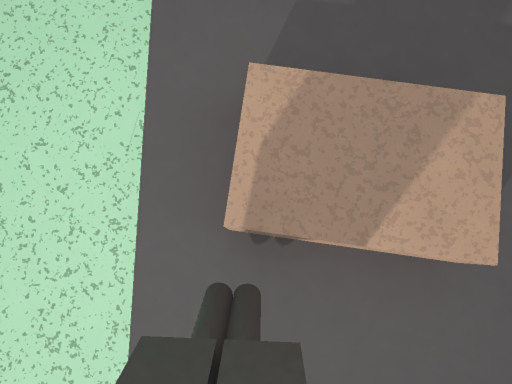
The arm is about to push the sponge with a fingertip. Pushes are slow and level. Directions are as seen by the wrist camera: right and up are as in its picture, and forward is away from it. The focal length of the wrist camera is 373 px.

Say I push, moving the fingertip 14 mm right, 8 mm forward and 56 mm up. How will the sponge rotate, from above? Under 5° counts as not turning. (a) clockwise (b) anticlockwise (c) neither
a

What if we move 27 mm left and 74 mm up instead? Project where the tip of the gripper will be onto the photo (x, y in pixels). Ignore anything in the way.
(168, 120)

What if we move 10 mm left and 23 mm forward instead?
(215, 285)

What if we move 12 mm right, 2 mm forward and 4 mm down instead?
(261, 308)
